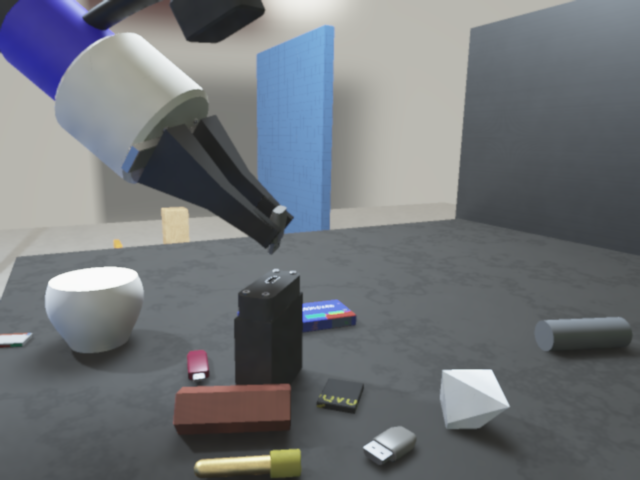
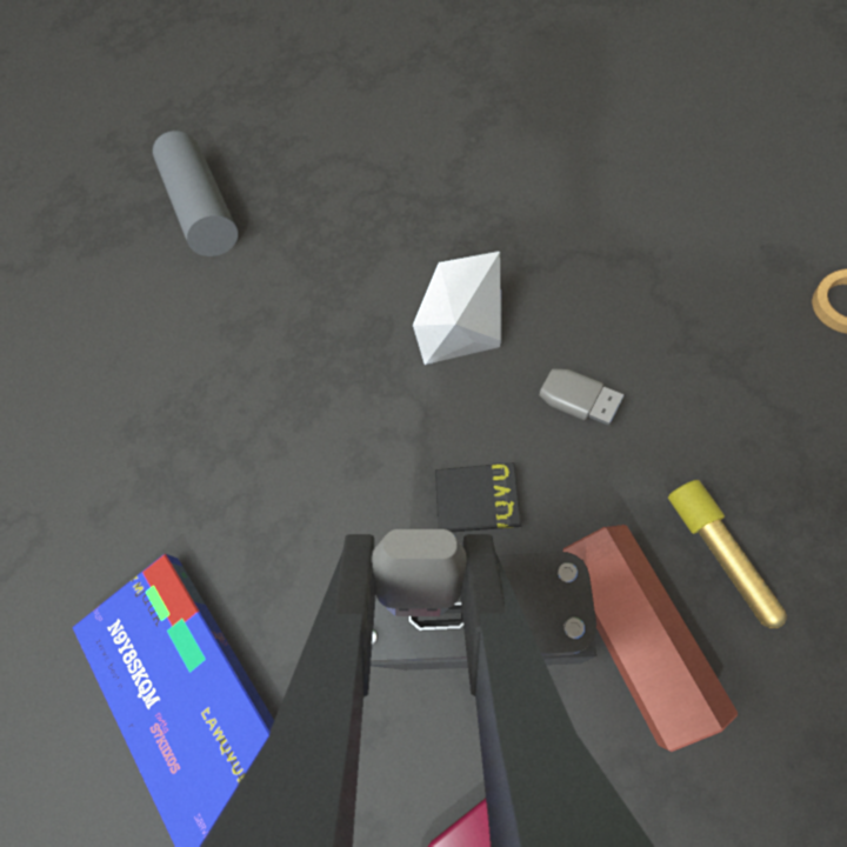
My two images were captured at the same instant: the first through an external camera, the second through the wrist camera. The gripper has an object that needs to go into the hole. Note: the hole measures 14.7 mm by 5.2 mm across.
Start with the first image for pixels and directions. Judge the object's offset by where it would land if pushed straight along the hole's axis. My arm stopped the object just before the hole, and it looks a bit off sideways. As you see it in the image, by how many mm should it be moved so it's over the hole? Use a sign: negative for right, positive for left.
+0.7 mm
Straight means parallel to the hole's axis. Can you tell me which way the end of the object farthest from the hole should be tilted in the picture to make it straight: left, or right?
Left
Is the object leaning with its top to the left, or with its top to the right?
Top to the right
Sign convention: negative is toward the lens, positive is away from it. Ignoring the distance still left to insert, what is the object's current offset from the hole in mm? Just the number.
1.7
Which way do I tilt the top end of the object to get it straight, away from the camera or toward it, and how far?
Away from the camera, 16 degrees
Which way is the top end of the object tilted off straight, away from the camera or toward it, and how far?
Toward the camera, 16 degrees
